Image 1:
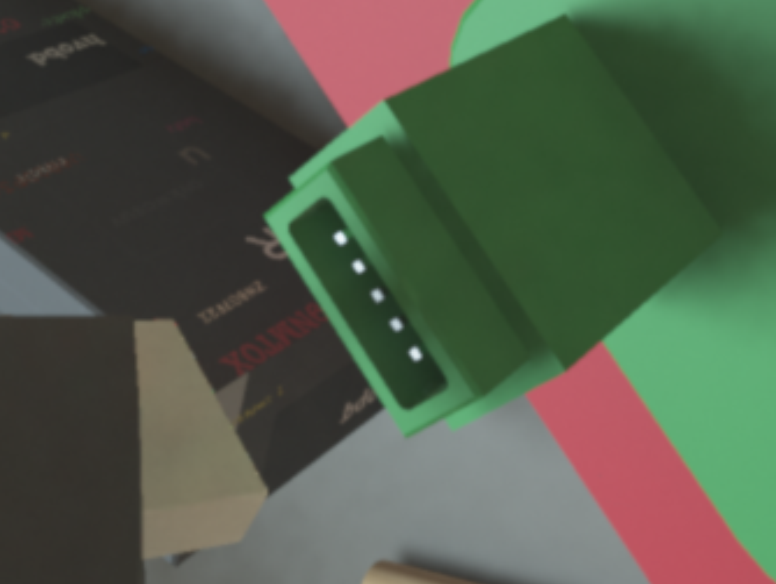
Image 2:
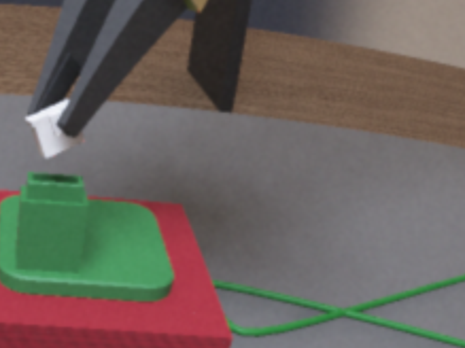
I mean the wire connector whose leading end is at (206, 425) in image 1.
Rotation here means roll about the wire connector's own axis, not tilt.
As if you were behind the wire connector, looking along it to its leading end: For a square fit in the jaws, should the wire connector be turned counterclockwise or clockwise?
counterclockwise
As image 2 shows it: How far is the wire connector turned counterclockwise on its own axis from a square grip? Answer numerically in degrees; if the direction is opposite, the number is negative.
-21.9
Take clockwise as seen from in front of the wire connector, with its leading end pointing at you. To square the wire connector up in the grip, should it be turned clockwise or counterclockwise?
clockwise
